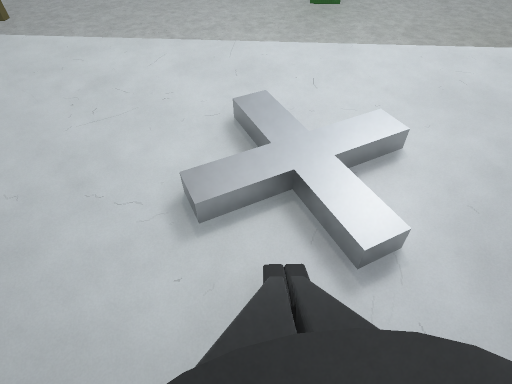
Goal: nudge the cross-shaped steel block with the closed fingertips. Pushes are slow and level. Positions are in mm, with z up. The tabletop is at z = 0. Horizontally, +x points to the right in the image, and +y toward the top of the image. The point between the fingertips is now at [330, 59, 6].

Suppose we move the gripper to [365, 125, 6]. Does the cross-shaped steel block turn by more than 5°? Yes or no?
Yes

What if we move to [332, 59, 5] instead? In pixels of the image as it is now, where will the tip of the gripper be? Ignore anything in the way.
[290, 275]

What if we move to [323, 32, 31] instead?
[272, 312]

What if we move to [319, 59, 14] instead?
[257, 264]

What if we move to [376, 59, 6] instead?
[395, 274]
